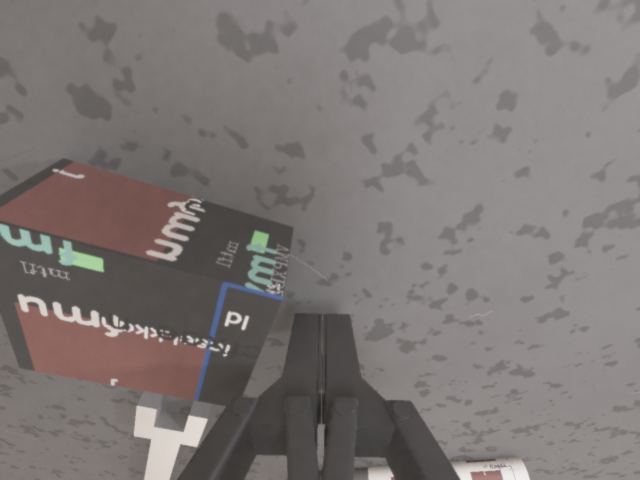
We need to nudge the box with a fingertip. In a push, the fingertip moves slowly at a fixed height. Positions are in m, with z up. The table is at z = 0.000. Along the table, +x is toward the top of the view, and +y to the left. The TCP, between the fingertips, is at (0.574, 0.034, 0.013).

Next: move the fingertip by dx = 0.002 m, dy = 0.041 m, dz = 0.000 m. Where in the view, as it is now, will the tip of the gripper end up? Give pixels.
(212, 327)

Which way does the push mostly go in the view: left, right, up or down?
left

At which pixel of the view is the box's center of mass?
(159, 296)

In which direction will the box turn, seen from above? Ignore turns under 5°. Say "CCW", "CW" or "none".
CW
